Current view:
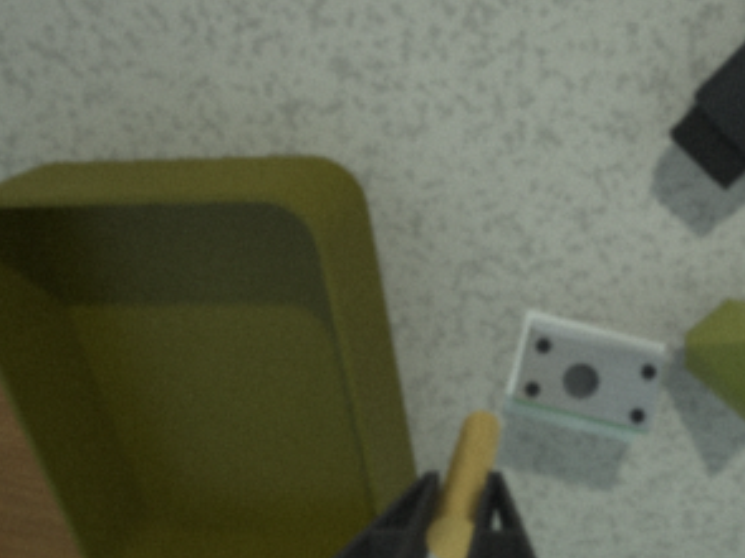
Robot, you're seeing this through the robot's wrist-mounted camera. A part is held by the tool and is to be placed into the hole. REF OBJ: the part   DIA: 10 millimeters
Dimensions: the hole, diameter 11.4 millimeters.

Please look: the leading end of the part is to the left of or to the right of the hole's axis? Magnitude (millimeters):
27 mm left

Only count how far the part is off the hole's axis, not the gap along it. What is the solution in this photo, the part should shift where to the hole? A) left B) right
B

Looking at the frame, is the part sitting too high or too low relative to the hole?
Too low

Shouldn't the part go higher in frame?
Yes

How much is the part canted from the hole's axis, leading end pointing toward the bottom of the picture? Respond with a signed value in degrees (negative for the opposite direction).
-12

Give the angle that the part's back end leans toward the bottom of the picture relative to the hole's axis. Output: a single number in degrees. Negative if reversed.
12

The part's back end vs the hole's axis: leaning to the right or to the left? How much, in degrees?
1 degree left
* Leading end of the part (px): (481, 429)
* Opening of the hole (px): (580, 381)
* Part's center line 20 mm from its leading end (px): (471, 466)
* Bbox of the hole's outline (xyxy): [562, 363, 599, 399]
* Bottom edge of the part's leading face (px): (481, 447)
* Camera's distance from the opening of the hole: 23.0 cm
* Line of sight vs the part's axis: 25 degrees
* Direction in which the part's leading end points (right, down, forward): [0.00, -0.24, 0.97]
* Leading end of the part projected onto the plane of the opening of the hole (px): (493, 400)
